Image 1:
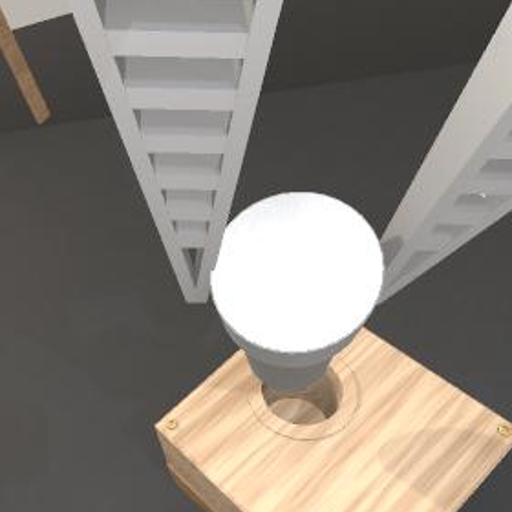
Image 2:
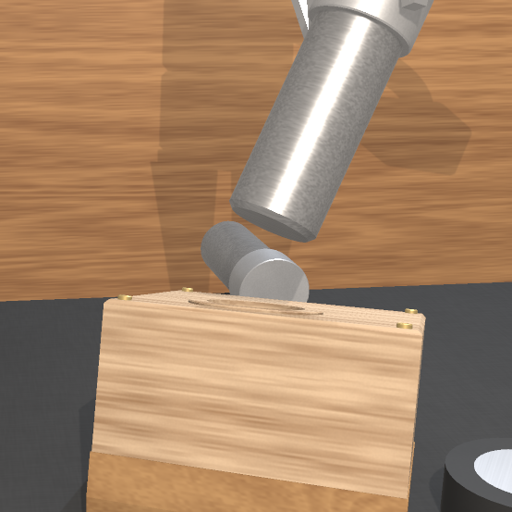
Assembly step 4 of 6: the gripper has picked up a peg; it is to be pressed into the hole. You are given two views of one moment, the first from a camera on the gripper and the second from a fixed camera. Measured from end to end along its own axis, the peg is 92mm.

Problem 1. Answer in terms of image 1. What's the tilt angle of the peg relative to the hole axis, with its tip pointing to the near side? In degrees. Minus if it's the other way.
-21

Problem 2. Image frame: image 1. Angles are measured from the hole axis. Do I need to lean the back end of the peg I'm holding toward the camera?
No.

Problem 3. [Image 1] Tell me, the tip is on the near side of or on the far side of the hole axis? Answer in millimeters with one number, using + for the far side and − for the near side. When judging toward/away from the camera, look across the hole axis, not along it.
0.7

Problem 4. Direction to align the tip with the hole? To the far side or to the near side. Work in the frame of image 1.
Near side

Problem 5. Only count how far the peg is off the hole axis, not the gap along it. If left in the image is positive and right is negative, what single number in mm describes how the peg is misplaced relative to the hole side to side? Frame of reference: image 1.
+7.7 mm

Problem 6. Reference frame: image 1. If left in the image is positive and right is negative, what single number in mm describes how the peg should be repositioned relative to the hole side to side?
-7.7 mm

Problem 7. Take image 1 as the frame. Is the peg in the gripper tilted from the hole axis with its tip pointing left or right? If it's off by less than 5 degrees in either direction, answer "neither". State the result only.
neither
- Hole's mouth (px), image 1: x=301, y=389
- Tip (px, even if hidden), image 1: x=288, y=350
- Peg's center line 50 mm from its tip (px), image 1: x=290, y=318
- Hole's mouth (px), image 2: x=255, y=304
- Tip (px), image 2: x=269, y=224
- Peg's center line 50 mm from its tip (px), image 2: x=331, y=91
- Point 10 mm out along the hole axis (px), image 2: x=257, y=275
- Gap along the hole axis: 27.6 mm
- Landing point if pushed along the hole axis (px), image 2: x=262, y=306
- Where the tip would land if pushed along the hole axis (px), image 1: x=283, y=384
